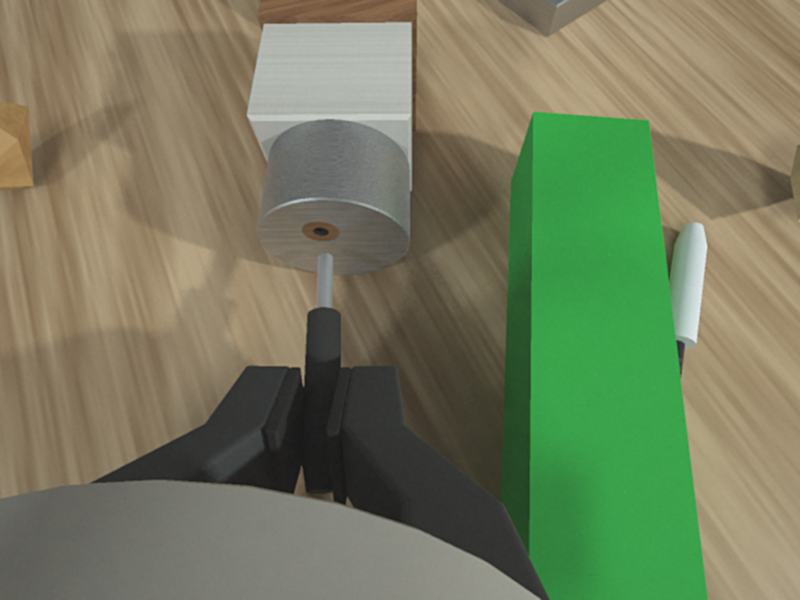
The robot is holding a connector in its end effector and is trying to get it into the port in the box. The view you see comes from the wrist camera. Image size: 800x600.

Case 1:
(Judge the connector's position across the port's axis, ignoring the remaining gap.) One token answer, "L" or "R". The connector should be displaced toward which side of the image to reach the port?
L
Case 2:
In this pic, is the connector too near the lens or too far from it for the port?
Too far
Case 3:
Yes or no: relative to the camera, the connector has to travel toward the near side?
Yes
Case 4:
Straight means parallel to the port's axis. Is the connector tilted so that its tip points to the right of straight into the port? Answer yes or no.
no
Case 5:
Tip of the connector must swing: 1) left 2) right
2
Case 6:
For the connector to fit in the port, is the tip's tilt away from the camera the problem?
Yes
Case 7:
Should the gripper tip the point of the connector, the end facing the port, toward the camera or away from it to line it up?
Toward the camera
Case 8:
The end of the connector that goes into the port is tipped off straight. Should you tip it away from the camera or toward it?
toward
